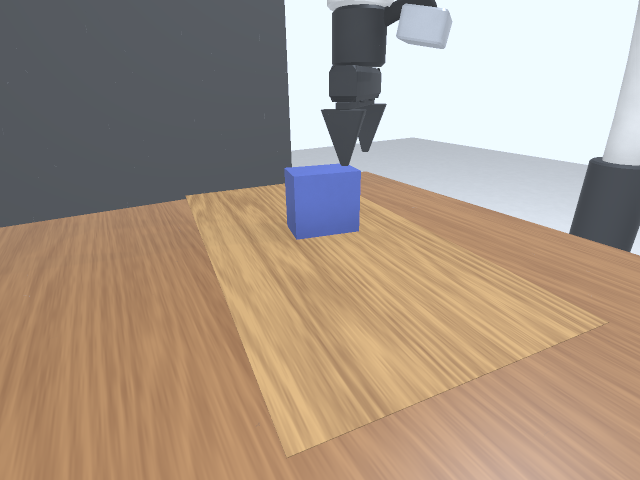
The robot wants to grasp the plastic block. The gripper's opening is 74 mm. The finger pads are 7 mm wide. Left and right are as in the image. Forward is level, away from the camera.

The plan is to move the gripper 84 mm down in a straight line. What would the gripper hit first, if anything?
The plastic block
